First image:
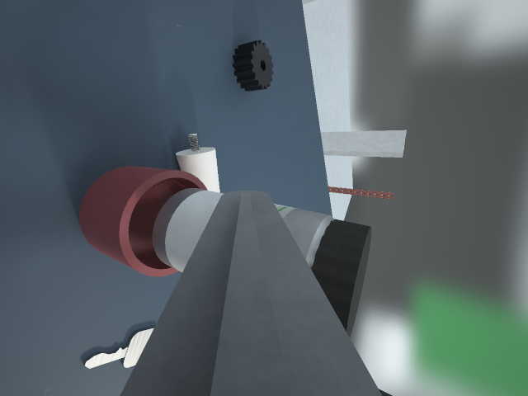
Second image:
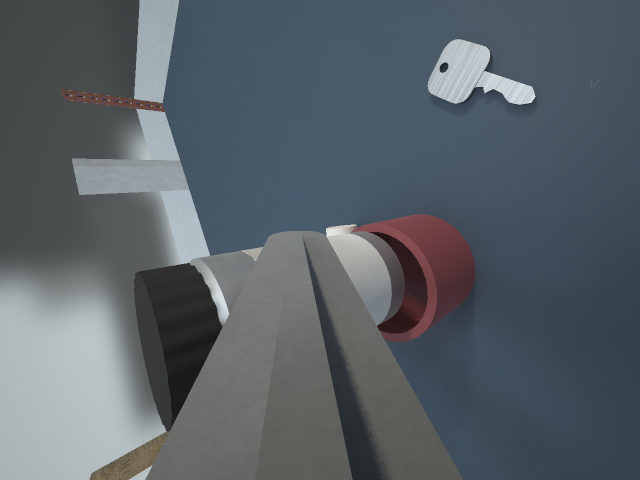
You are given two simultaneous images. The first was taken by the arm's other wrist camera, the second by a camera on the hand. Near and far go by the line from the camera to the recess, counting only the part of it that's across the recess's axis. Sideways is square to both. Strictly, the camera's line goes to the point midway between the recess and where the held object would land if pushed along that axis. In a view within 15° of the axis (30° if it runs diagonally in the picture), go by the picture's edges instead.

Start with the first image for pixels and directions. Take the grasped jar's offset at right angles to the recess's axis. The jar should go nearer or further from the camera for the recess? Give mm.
Nearer, 5 mm.
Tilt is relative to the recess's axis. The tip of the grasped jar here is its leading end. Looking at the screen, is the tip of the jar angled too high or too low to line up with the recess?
Too high
